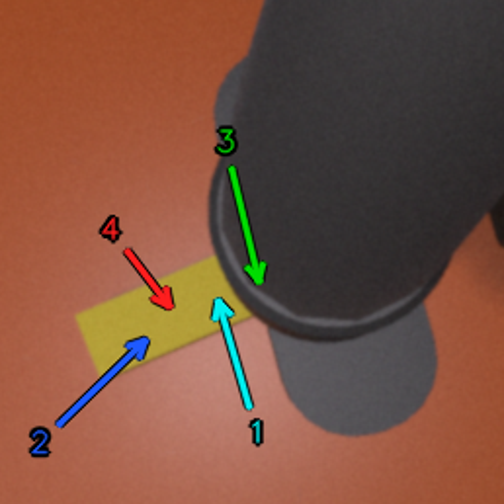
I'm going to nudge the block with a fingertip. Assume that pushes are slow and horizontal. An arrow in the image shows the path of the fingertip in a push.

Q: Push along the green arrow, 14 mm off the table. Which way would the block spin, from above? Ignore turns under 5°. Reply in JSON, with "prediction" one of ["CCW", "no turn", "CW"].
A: {"prediction": "CW"}

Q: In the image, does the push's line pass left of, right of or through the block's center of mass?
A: Right of it

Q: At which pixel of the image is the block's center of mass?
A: (174, 312)

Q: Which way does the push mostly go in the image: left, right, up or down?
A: down
